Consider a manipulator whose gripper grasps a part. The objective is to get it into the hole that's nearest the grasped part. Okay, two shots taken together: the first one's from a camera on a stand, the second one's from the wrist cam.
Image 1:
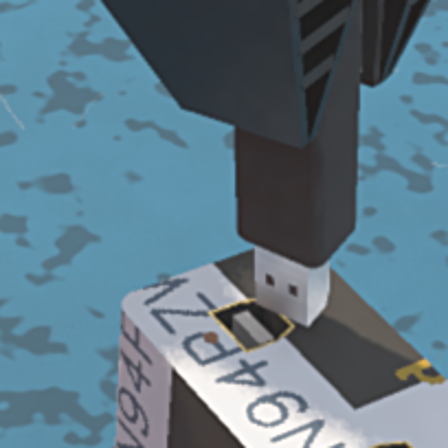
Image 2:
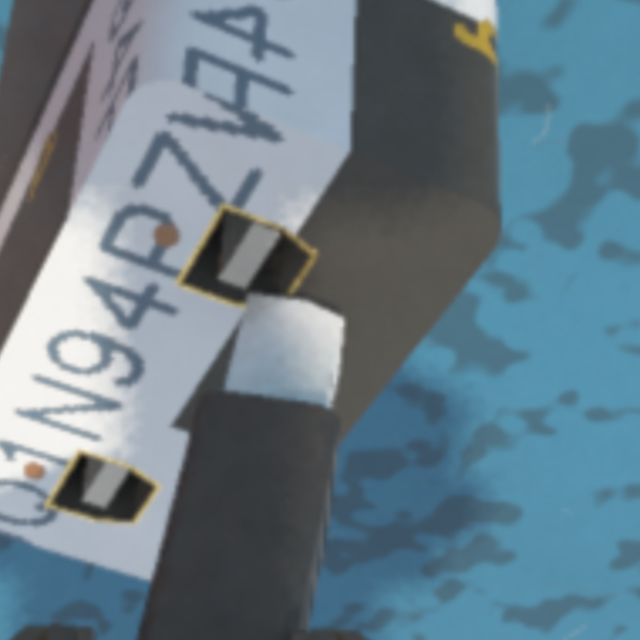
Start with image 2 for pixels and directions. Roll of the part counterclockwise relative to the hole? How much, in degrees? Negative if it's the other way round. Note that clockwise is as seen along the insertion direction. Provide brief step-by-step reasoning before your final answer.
Across its tip, its midline runs from x=248, y=329 to x=341, y=343
Matched to the hole, that would run from x=252, y=316 to x=336, y=356
So it's rolled about 24° counterclockwise
=> 24
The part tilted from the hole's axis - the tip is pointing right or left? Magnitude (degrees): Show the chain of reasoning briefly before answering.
Tip at x=294, y=336
20 mm back along its center line: x=248, y=537
If it were straight, that would be at x=283, y=546
The difference has a component of 35.0 px left
At about 14.03 px/mm, that's 35.0 / 14.03 = 2.5 mm
Its rear end leans asin(2.5 / 20) = 7° that way, so its tip points right
=> 7° right
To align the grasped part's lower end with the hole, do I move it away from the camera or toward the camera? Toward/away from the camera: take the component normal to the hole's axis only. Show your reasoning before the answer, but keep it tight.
Image 2: tip at x=294, y=336, hole at x=248, y=264
Image 1: tip at x=296, y=299, hole at x=253, y=322
Let g be the gap along the axis, d the offset away from image 2's camera, and s the offset to the right in image 2
s ≈ 3.9 mm
In image 2 it looks 5.1 mm out along the axis: 0.7 g + 0.71 d - 0.01 s = 5.1
In image 1 it looks 3.6 mm out along the axis: 0.76 g - 0.32 d + 0.56 s = 3.6
Solving: g = 3.5 mm, d = 3.8 mm
=> Toward
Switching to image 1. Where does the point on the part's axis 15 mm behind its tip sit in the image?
x=296, y=214
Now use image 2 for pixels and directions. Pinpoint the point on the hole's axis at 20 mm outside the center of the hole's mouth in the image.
x=233, y=470
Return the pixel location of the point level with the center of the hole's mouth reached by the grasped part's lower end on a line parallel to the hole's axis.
x=296, y=303
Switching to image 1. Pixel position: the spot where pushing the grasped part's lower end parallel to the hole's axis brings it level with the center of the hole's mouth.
x=294, y=319
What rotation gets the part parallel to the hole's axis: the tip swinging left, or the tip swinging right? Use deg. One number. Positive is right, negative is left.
-5
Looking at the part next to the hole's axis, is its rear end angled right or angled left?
Left
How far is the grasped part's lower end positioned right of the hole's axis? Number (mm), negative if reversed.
5.2
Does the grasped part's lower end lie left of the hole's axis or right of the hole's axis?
Right
